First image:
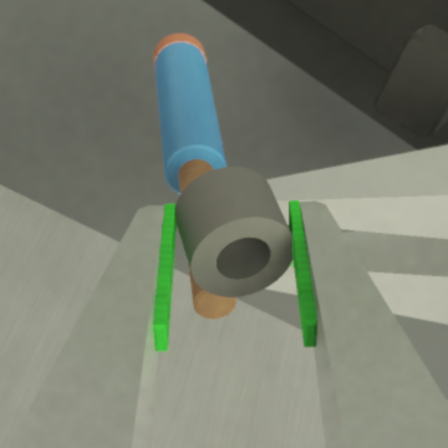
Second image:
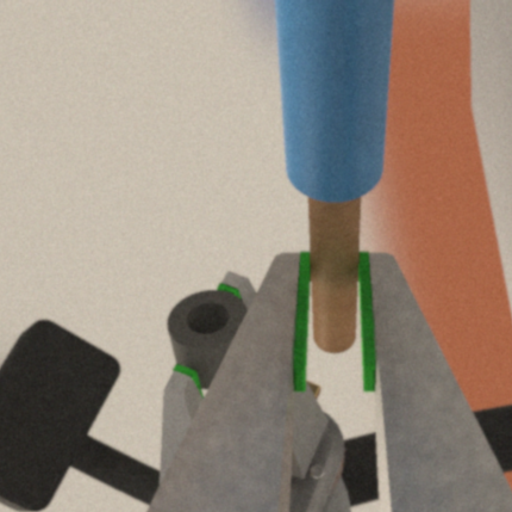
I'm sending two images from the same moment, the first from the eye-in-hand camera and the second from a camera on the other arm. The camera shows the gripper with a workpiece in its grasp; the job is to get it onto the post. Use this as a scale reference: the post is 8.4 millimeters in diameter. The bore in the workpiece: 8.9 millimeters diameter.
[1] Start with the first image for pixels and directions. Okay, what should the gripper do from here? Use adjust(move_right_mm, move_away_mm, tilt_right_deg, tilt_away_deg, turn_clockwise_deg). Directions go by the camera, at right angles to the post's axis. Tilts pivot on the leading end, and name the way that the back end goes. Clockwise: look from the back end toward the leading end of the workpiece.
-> adjust(-4.4, 27.4, -7, -6, 0)

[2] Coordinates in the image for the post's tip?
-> [215, 305]

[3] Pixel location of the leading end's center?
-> [223, 206]

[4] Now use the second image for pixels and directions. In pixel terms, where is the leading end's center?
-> [207, 317]

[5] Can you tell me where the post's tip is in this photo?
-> [334, 336]

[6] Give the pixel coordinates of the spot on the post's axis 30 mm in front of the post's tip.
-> [334, 409]

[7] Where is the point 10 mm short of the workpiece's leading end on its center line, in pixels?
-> [214, 349]

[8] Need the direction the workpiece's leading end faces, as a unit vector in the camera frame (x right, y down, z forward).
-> [-0.03, -0.71, -0.71]

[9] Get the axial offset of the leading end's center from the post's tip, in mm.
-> 6

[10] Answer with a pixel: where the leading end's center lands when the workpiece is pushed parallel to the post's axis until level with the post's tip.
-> [204, 300]

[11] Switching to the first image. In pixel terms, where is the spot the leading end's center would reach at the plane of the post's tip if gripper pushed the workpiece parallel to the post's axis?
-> [220, 185]

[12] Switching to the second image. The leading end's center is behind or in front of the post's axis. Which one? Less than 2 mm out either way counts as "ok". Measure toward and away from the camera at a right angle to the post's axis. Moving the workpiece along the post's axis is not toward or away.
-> behind
